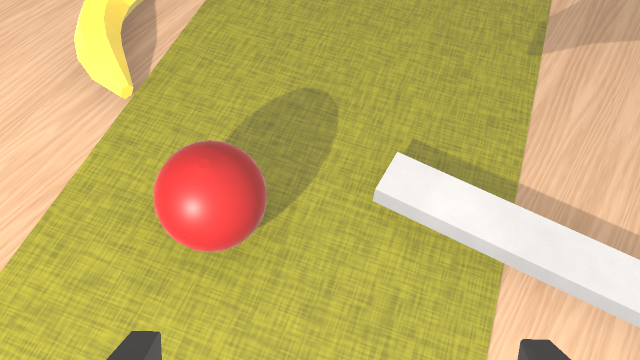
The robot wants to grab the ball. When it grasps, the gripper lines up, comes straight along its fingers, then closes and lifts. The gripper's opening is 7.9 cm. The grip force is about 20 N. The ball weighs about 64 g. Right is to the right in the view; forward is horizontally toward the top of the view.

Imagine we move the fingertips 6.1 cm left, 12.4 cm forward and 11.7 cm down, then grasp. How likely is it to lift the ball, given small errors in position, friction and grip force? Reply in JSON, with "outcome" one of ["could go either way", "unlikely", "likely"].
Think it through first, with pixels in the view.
Open fingertips: [124, 179] and [277, 183]
Their height above the table: 3.9 cm
Way in: clear.
The fingers overlap it by 2.5 cm from their tips.
Width at the pads: 5.7 cm
Once gripped, the pads press on it about 10° from head-on.
Weight: about 64 g
Center of mass: [211, 196]
The pads can hold that.
Answer: {"outcome": "likely"}

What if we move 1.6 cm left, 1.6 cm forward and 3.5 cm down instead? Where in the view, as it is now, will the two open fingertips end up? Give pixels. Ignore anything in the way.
[138, 335] and [411, 340]
